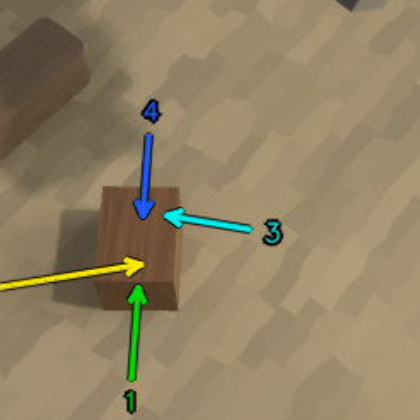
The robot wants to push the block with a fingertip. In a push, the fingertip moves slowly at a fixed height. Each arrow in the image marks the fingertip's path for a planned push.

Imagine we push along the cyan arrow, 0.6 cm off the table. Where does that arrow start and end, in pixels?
From [249, 229] to [166, 215]

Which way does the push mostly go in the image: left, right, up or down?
left

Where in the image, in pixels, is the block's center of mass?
[140, 249]

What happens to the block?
It slides, and turns counterclockwise by about 30° (seen from above).
